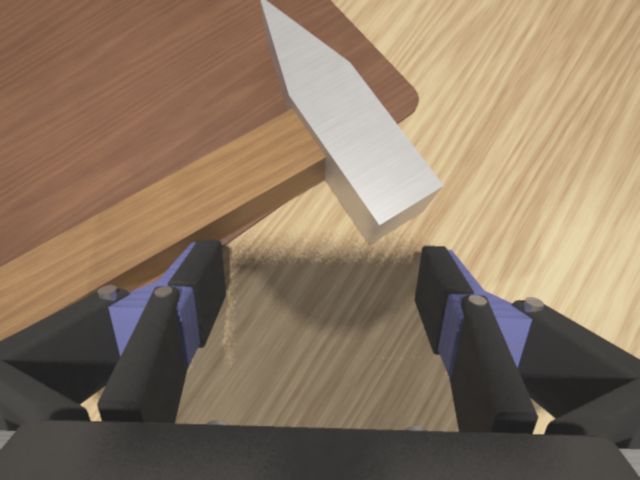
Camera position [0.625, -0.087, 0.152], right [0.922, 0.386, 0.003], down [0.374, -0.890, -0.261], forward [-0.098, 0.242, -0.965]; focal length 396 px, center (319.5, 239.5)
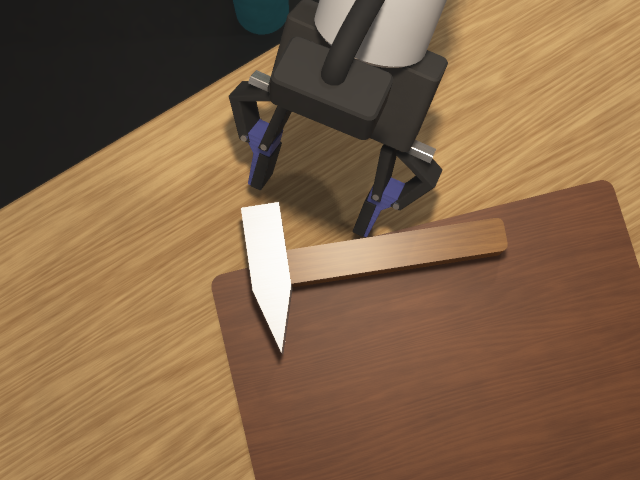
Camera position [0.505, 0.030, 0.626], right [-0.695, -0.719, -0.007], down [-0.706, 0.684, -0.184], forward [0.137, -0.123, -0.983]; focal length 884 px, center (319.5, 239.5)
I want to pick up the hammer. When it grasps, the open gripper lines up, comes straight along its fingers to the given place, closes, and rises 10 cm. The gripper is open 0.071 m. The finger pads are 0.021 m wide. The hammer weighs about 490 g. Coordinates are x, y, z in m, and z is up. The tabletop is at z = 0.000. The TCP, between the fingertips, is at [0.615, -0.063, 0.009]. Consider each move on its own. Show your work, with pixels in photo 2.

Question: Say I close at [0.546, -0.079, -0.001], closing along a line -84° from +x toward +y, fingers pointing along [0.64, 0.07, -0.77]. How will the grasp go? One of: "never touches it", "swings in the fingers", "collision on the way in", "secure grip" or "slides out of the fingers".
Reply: Open fingertips: [363, 295] and [426, 220]
Their height above the table: -0.001 m
Way in: a finger hits the hammer at [471, 235].
Answer: collision on the way in

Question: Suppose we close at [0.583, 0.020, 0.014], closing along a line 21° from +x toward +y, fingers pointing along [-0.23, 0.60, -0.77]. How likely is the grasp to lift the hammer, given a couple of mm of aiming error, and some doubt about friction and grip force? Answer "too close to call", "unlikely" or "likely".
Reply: Open fingertips: [211, 292] and [304, 335]
Their height above the table: 0.014 m
Way in: clear.
The fingers overlap it by 0.025 m from their tips.
Width at the pads: 0.037 m
Once gripped, the pads press on it about 10° from head-on.
Weight: about 490 g
Center of mass: [280, 264]
The pads can hold that.
Answer: likely

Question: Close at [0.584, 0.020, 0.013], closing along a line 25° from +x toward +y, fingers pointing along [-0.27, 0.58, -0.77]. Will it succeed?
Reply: Open fingertips: [209, 293] and [304, 330]
Their height above the table: 0.013 m
Way in: clear.
The fingers overlap it by 0.026 m from their tips.
Width at the pads: 0.035 m
Once gripped, the pads press on it about 10° from head-on.
Weight: about 490 g
Center of mass: [280, 264]
The pads can hold that.
Answer: Yes.
